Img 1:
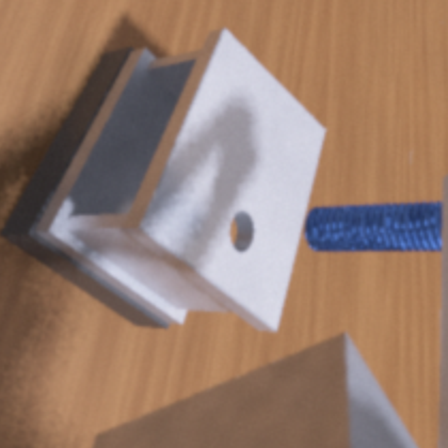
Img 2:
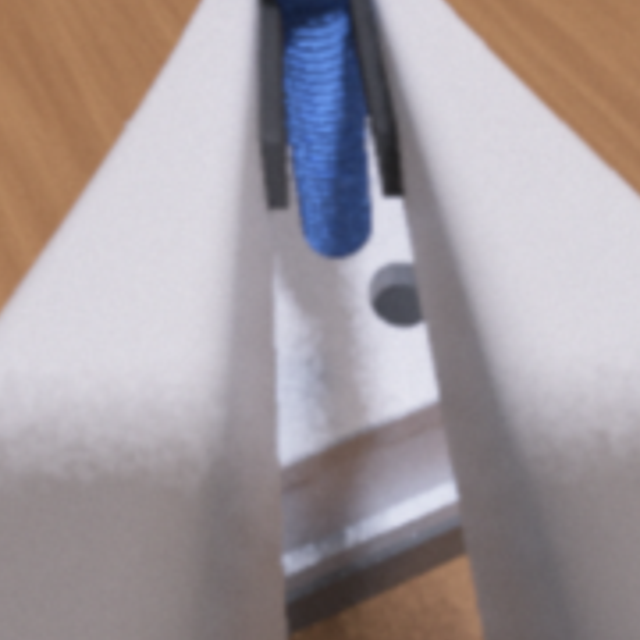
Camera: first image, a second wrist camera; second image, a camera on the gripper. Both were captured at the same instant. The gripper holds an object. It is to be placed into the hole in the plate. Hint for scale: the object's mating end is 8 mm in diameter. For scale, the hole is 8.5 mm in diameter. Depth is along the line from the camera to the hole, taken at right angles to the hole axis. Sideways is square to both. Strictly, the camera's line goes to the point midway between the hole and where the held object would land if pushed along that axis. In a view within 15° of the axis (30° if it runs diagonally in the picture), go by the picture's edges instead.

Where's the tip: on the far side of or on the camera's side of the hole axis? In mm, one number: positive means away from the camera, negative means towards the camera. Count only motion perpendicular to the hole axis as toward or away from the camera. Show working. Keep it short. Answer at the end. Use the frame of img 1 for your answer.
Img 1: tip at [315, 229], hole at [242, 231]
Img 2: tip at [337, 225], hole at [401, 294]
Let g be the gap along the axis, d the offset away from img 1's camera, and s the offset downward in img 1
s ≈ -0.1 mm
In img 1 it looks 14.5 mm out along the axis: 0.73 g + 0.68 d = 14.5
In img 2 it looks -6.3 mm across the axis (right is positive): 0.67 d + 0.75 s = -6.3
Solving: g = 28.5 mm, d = -9.3 mm
Final answer: -9.3
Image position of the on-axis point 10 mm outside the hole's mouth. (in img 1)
[274, 230]
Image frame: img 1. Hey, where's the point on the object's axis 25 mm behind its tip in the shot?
[425, 226]
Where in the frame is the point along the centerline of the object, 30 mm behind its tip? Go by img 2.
[317, 46]
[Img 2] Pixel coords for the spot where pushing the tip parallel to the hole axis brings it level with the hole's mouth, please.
[351, 351]
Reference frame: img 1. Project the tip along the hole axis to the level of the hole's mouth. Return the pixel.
[213, 231]
